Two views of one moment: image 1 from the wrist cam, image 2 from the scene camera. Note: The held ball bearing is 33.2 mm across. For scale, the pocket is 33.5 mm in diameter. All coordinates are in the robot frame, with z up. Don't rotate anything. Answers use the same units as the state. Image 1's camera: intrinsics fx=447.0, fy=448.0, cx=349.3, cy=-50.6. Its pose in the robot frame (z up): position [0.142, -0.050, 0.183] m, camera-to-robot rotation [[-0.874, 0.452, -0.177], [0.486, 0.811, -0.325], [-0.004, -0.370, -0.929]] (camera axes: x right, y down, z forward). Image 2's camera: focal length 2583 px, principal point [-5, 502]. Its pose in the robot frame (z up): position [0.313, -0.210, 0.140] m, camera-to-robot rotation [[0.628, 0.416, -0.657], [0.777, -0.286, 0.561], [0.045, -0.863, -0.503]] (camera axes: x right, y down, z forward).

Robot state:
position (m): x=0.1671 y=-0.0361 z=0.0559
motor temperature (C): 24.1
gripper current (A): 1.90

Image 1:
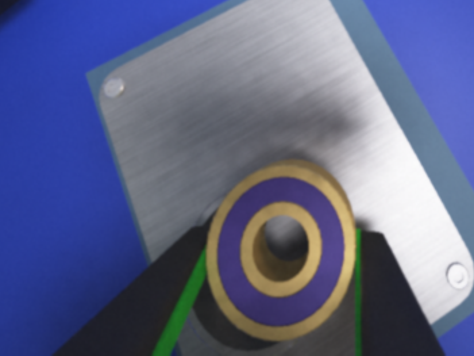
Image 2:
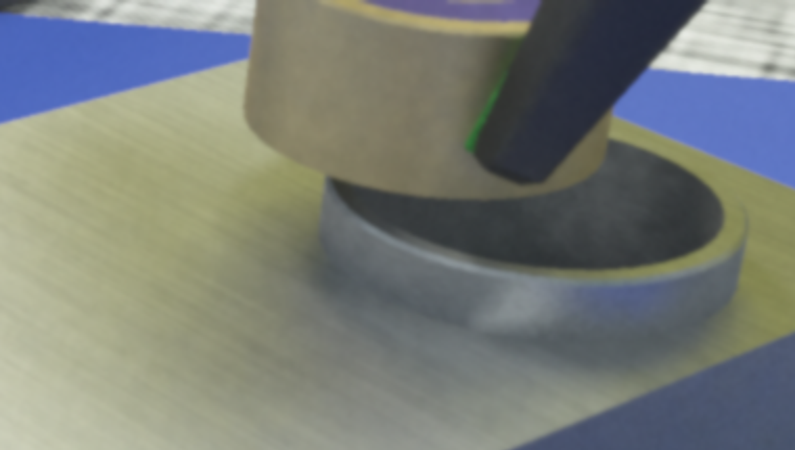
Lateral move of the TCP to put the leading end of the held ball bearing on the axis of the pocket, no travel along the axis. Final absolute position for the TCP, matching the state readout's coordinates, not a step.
x=0.1788 y=-0.0333 z=0.0559
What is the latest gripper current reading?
1.90 A
